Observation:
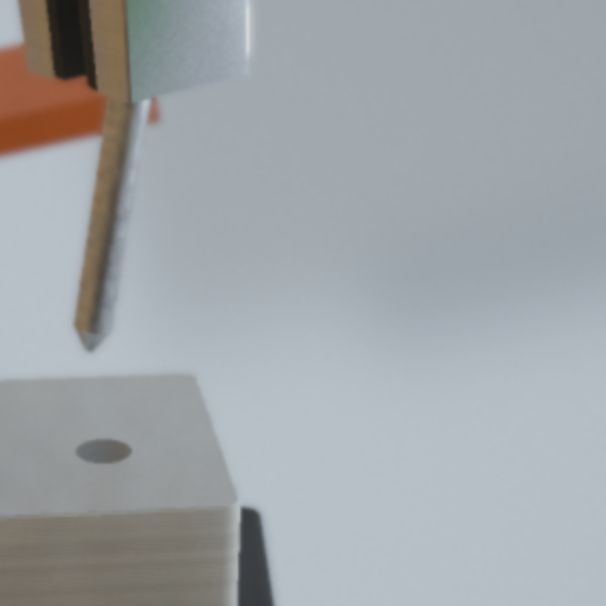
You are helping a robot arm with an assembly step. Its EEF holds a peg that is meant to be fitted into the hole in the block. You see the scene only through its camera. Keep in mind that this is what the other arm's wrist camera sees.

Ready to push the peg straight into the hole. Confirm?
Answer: Not yet. Tilt the peg's tail end 9.4° left and 4.8° towards the camera, pivoting on its leading end. Shift the peg 1 mm right and 3 mm towards the camera. Then push it straight in.
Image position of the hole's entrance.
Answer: (103, 451)
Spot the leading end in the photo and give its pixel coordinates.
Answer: (89, 351)
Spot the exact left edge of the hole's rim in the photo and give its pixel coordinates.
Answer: (75, 451)
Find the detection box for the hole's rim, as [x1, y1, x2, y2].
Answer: [75, 438, 131, 463]
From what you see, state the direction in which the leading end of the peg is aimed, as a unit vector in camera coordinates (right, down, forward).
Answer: [-0.16, 0.94, 0.31]
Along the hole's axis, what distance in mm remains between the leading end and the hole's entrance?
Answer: 10 mm
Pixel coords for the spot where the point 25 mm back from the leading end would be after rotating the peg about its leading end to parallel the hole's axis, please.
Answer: (85, 119)
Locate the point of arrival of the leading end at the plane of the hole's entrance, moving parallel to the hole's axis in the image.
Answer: (90, 438)
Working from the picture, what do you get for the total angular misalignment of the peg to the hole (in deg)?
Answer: 10.5°
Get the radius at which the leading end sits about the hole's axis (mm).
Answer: 4 mm
